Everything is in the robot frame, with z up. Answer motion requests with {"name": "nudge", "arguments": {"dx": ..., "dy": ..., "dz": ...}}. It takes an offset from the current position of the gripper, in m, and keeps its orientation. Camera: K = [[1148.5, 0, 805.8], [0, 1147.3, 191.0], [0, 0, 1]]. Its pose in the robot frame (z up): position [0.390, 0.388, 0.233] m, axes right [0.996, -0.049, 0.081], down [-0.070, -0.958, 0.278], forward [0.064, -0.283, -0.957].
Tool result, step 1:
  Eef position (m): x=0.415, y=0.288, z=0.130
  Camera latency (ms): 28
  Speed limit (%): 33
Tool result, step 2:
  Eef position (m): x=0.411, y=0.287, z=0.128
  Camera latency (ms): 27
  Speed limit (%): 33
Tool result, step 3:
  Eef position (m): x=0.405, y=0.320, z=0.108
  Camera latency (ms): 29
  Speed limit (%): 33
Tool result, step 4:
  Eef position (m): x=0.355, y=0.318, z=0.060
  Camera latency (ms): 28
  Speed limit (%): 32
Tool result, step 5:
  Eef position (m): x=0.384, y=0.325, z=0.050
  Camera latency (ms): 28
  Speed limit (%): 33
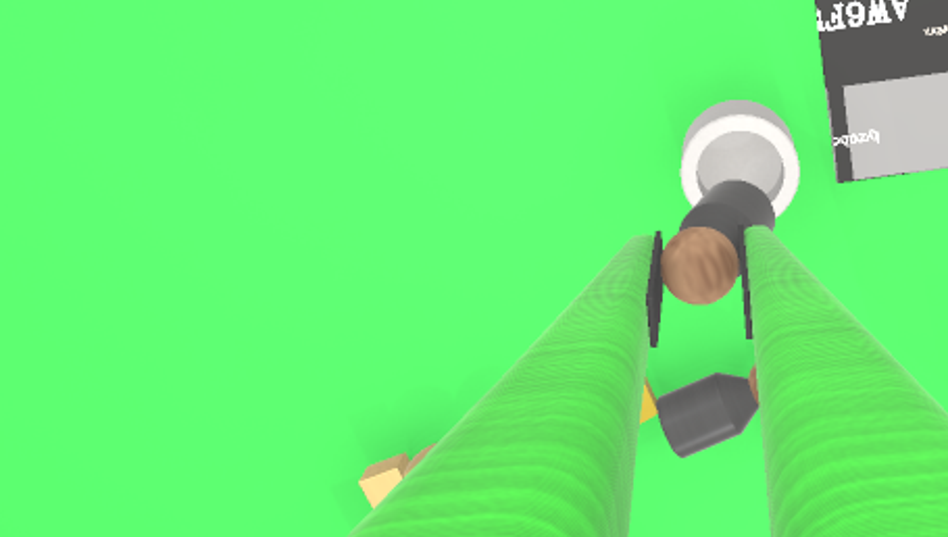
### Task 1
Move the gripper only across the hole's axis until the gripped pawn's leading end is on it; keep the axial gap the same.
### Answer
{"name": "nudge", "arguments": {"dx": 0.001, "dy": 0.003, "dz": 0.000}}
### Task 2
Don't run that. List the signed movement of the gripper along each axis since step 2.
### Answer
x=-0.027, y=0.038, z=-0.078
